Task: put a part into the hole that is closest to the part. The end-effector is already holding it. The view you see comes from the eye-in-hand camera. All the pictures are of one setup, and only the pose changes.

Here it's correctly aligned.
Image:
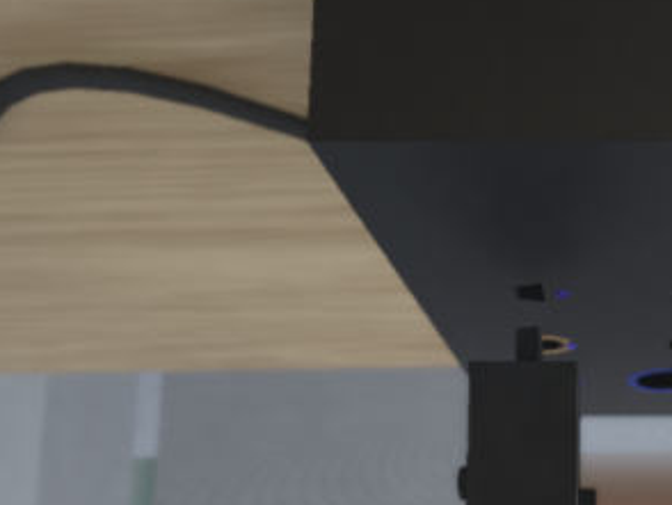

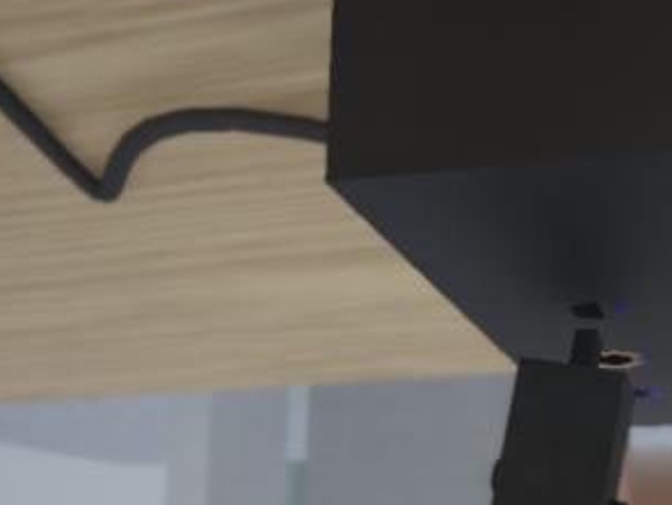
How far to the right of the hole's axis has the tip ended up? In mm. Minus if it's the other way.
0
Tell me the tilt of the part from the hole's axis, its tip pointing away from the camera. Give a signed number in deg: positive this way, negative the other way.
-2
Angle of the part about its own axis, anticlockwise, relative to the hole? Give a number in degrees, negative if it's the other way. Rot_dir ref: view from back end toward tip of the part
-3
